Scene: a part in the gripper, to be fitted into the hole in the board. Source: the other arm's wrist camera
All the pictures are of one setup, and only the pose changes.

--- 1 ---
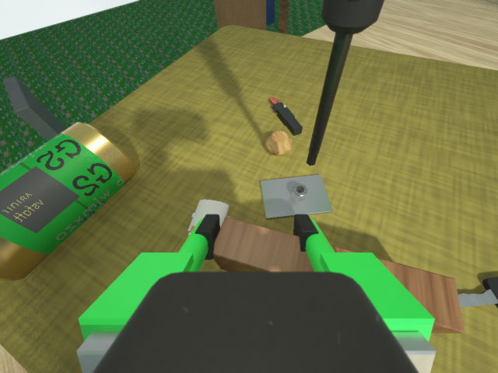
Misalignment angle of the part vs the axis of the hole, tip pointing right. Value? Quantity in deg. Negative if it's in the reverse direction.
0
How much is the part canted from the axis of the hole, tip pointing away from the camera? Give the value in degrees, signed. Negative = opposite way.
0
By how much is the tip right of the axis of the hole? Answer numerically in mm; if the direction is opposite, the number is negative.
+2.6
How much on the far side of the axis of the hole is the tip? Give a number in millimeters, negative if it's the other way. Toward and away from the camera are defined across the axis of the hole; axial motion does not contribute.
-2.9
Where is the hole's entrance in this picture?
(300, 189)
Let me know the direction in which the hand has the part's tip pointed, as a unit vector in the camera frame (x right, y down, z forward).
[0.04, 0.55, 0.83]

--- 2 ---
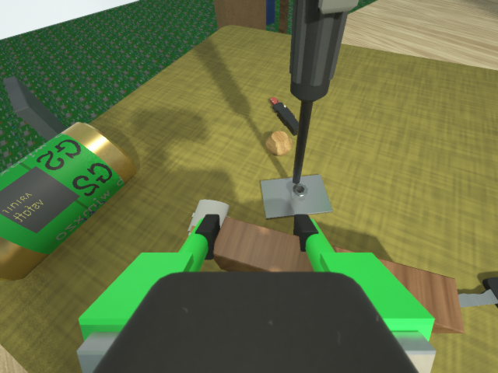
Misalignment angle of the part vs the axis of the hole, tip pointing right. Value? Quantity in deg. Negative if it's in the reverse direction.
+2
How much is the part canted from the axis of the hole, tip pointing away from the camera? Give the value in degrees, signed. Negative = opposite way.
-1
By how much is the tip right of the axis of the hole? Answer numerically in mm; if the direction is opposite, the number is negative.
-4.3
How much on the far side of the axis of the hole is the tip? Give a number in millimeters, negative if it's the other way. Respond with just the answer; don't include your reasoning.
+4.2
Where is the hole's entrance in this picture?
(300, 189)
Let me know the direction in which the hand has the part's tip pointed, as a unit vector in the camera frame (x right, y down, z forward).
[0.06, 0.57, 0.82]

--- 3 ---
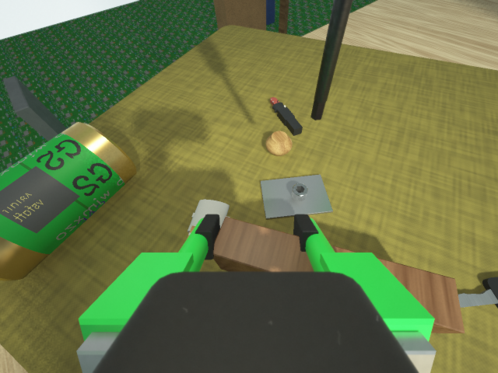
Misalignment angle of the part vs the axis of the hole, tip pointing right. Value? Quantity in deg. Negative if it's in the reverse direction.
0
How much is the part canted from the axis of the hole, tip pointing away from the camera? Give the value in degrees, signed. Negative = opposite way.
0
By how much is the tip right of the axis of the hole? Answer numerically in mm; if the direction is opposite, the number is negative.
-0.3
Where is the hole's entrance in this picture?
(300, 189)
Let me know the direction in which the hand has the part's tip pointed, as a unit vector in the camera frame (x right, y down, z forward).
[0.04, 0.55, 0.83]

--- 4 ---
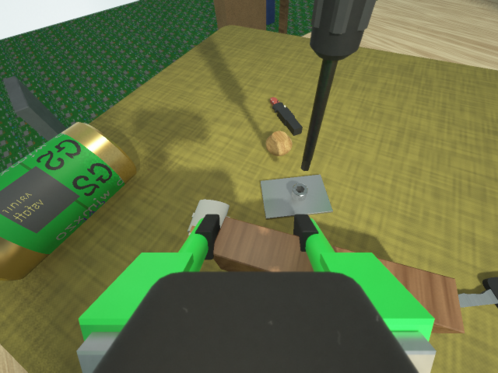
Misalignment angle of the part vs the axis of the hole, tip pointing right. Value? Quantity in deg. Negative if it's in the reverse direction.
0
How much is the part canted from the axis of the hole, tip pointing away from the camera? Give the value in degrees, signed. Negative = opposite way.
0
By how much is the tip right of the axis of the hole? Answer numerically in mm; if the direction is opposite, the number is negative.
0.0
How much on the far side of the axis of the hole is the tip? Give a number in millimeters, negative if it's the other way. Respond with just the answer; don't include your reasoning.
0.0
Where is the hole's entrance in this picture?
(300, 189)
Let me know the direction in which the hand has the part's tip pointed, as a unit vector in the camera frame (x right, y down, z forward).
[0.04, 0.55, 0.83]

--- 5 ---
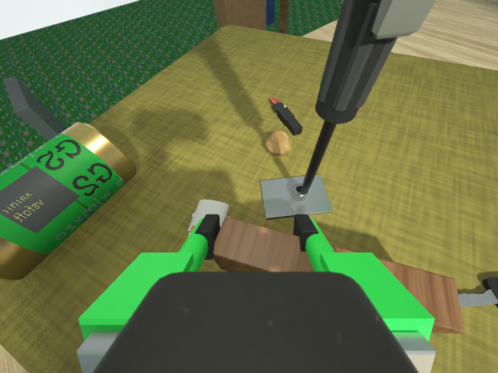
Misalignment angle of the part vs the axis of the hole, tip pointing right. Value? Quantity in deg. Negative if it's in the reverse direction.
-3
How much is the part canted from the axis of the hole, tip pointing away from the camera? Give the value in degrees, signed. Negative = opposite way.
+3
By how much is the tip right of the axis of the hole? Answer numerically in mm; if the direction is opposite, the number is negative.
+3.2
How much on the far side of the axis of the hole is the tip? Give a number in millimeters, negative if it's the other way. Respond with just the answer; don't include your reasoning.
-2.6
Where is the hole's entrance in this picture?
(300, 189)
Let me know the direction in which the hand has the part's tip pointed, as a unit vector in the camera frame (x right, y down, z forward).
[0.00, 0.50, 0.87]

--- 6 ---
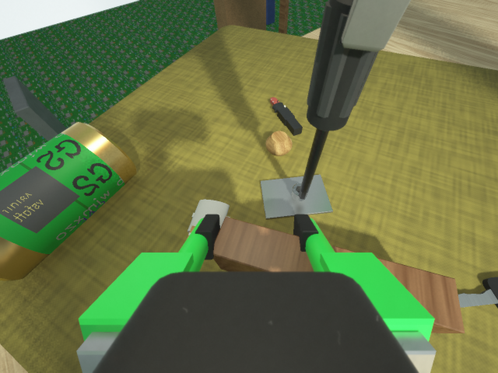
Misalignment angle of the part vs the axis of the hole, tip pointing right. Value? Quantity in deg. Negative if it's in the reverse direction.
-1
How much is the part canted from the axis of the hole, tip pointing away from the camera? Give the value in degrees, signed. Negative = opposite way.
+2
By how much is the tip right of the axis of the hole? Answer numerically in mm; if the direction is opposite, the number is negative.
+2.8
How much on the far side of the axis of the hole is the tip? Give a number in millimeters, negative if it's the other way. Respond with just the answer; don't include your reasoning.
-5.9
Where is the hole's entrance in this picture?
(300, 189)
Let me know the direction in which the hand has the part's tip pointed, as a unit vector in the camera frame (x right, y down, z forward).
[0.03, 0.51, 0.86]

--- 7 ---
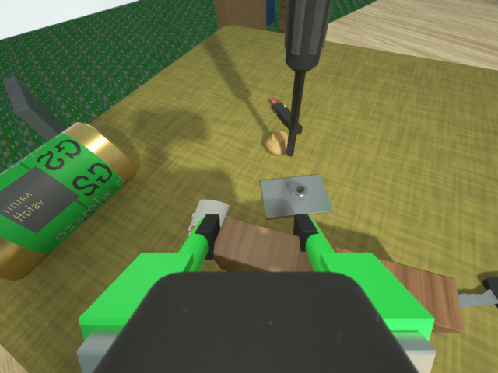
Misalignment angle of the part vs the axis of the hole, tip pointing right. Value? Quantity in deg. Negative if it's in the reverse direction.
0
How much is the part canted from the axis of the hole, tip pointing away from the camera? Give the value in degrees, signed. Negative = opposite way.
0
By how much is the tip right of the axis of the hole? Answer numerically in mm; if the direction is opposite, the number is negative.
-12.5
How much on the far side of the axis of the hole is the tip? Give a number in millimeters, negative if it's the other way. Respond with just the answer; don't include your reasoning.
+29.5
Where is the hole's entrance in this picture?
(300, 189)
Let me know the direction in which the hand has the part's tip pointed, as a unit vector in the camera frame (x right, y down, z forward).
[0.04, 0.55, 0.83]

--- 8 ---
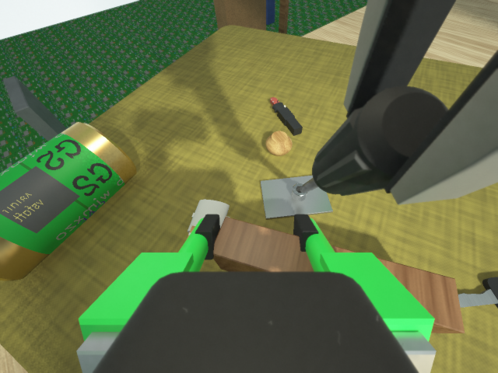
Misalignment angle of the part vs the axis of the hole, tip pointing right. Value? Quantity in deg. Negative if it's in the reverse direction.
-7
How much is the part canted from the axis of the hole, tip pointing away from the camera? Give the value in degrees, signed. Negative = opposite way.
+27
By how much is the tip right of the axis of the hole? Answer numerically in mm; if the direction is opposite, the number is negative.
+2.5
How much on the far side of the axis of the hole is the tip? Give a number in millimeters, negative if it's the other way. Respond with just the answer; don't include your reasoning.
-3.3
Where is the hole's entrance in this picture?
(300, 189)
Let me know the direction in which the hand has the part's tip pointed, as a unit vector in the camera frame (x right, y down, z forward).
[0.05, 0.09, 0.99]
